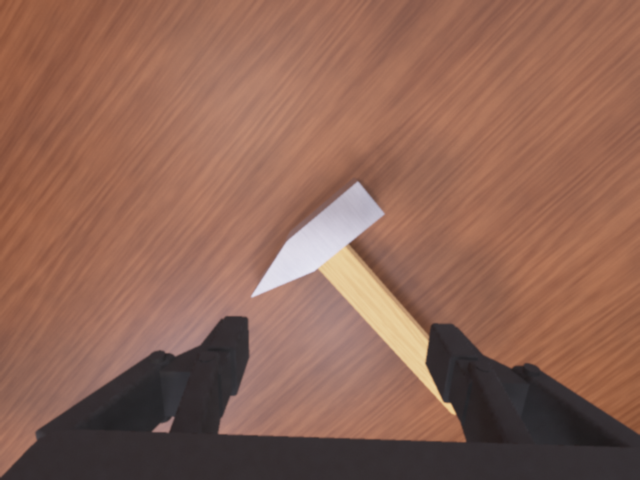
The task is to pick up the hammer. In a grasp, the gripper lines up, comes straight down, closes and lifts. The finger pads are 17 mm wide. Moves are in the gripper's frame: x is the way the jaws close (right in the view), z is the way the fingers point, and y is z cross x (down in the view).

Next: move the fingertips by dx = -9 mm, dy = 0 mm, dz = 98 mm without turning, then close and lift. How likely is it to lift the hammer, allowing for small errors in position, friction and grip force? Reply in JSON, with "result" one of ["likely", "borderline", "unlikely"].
{"result": "unlikely"}

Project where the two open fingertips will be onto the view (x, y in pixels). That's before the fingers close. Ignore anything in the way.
(266, 256) and (370, 260)

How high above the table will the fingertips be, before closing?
33 mm

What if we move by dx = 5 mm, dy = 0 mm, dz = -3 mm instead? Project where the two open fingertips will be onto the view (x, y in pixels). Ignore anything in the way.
(259, 343) and (441, 349)

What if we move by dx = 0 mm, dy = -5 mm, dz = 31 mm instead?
(262, 292) and (408, 298)

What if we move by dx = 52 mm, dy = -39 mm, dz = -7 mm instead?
(392, 254) and (598, 262)

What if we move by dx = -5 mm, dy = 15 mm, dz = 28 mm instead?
(251, 331) and (394, 336)
